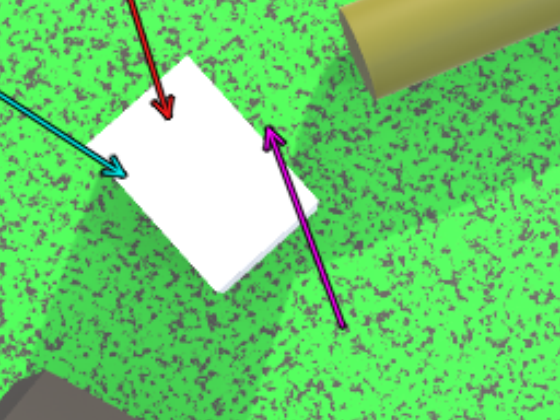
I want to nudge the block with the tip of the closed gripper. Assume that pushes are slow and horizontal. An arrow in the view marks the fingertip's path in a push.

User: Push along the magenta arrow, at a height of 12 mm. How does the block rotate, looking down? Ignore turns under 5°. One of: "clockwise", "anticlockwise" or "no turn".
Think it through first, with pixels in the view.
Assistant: The push goes from (342, 326) to (268, 129).
In the view, it goes mostly up.
The center of mass is at (206, 178).
The push's line passes right of the center of mass.
Pushing up, right of the center of mass, turns it counterclockwise.
Answer: anticlockwise
